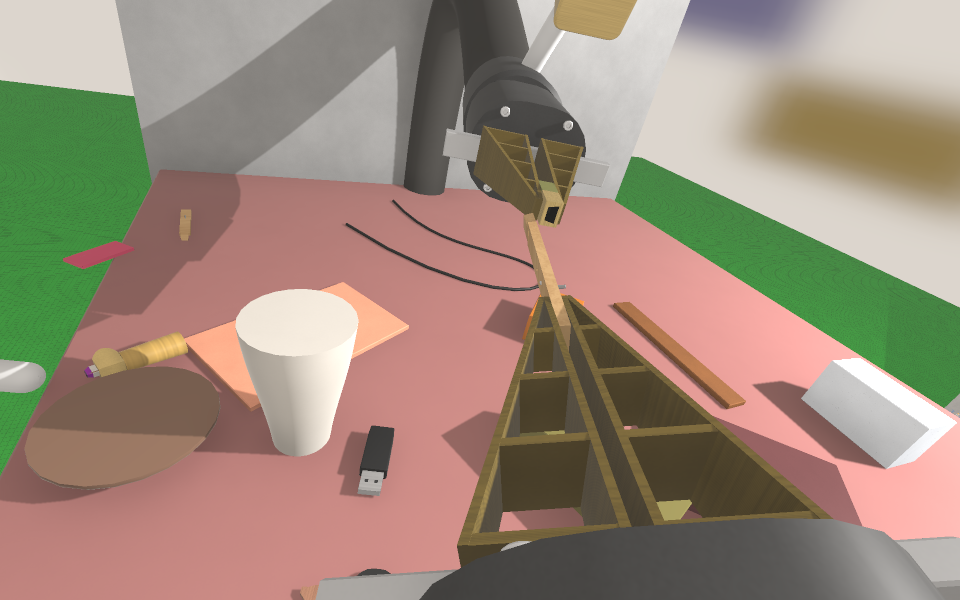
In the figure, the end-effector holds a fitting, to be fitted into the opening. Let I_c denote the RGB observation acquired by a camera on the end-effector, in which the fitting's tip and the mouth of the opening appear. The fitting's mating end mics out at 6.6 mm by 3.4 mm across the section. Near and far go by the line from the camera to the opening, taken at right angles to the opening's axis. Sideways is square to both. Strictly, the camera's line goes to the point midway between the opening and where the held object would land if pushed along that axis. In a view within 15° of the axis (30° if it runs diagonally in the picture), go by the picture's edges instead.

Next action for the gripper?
Twist the fitting 15° clockwise, as seen from its rear end. Shift the fitting 9.1 mm right and 6.4 mm to the far side. Then push it straight in.

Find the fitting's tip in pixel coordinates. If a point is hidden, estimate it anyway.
(528, 220)

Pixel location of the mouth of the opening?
(551, 214)

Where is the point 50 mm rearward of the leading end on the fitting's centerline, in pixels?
(551, 297)

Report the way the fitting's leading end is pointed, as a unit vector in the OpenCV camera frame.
[-0.04, -0.58, 0.81]

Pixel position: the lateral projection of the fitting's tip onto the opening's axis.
(556, 226)

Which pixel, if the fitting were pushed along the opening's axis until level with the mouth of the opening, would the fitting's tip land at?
(524, 209)
